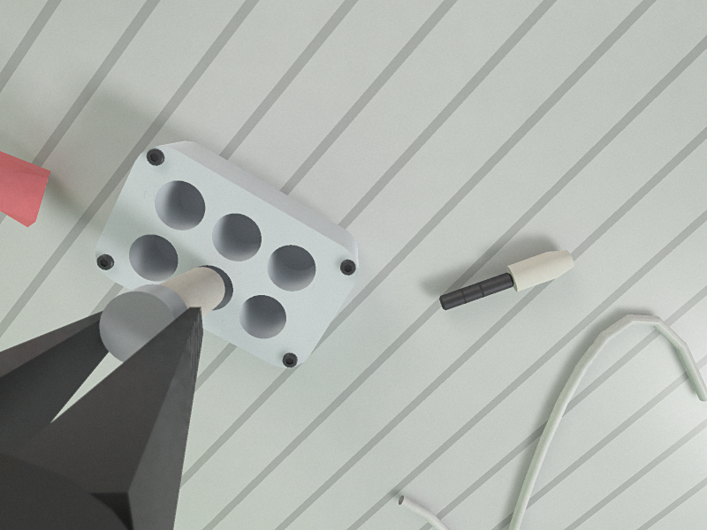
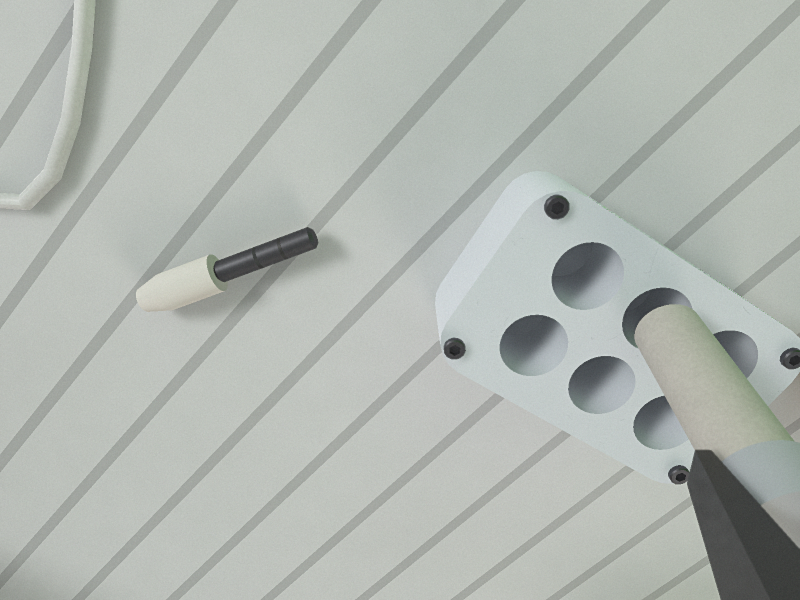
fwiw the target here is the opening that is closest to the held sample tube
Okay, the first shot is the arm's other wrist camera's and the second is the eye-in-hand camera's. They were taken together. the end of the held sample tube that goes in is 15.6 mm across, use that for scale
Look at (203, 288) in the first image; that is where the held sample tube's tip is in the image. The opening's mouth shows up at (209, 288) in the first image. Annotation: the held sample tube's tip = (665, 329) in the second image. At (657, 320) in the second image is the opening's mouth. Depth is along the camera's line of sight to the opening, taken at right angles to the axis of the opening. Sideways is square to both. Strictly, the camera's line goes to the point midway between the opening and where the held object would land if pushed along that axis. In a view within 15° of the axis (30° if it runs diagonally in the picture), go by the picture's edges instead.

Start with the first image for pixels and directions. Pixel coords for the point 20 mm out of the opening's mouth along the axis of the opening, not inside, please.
(192, 309)
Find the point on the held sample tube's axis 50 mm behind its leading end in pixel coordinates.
(148, 322)
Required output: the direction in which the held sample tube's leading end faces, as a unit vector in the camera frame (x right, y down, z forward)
[-0.01, -0.13, 0.99]
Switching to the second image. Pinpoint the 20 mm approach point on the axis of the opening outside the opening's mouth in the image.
(694, 357)
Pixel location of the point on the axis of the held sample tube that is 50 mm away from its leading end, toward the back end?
(774, 494)
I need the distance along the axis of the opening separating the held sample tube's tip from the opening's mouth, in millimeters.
3.0 mm
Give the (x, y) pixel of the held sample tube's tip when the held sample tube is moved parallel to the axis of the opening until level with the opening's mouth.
(660, 324)
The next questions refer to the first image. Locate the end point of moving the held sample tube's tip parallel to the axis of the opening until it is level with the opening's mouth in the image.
(205, 285)
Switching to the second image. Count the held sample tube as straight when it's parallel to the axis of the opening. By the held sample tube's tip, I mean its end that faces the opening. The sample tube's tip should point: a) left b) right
a
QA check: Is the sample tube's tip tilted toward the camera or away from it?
The tip is tilted 6° toward the camera.
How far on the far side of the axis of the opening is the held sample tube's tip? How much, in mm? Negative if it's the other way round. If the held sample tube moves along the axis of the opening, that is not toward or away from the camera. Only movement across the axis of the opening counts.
1.5
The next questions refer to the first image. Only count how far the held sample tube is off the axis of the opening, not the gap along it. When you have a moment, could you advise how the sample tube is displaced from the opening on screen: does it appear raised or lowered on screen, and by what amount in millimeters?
Raised, 1.0 mm
